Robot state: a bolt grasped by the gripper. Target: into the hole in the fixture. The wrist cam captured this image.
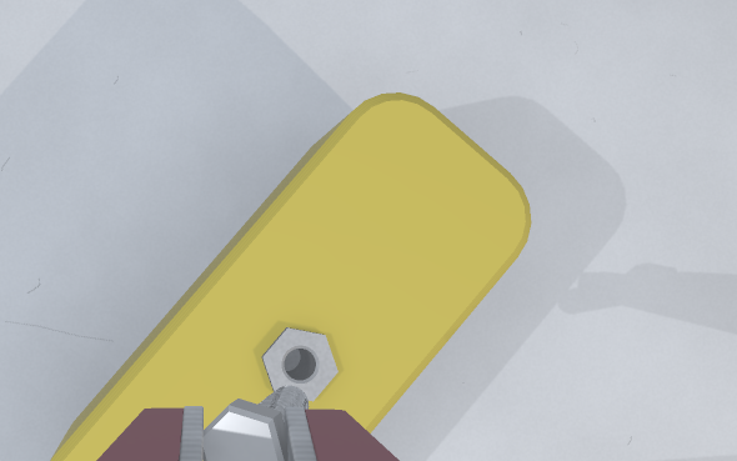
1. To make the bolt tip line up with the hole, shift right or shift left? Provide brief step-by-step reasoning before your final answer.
Tip at [289, 404], hole at [300, 364]
Gap along the axis ≈ 42.3 mm
Pushed straight in, it lands at [258, 376]
Its miss has a component of 42.0 px left
Scale that way ≈ 5.11 px/mm
Offset = 42.0 / 5.11 = 8.2 mm
Answer: Right

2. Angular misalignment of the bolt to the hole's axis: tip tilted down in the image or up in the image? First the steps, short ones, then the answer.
Tip at [289, 404]
30 mm back along its center line: [247, 443]
If it were straight, that would be at [326, 436]
The difference has a component of 8.9 px down in the image
At about 8.49 px/mm, that's 8.9 / 8.49 = 1.0 mm
Its rear end leans asin(1.0 / 30) = 2° that way, so its tip points up in the image
Answer: Up

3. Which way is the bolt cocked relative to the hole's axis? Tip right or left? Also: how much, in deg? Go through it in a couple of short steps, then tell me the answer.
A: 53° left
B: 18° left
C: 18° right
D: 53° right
Tip at [289, 404]
30 mm back along its center line: [247, 443]
If it were straight, that would be at [326, 436]
The difference has a component of 76.9 px left
At about 8.36 px/mm, that's 76.9 / 8.36 = 9.2 mm
Its rear end leans asin(9.2 / 30) = 18° that way, so its tip points right
Answer: C

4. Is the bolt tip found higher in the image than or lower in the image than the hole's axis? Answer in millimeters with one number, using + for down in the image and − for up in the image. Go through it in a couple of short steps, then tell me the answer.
Tip at [289, 404], hole at [300, 364]
Gap along the axis ≈ 42.3 mm
Pushed straight in, it lands at [258, 376]
Its miss has a component of 12.1 px down in the image
Scale that way ≈ 5.16 px/mm
Offset = 12.1 / 5.16 = 2.3 mm
Answer: 2.3
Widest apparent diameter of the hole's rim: 32 px
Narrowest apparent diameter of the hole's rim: 32 px
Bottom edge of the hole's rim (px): [300, 380]
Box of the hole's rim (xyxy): [284, 348, 316, 380]
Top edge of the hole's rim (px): [300, 348]
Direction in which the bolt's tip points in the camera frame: [0.26, 0.02, 0.96]
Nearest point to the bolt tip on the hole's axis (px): [344, 388]
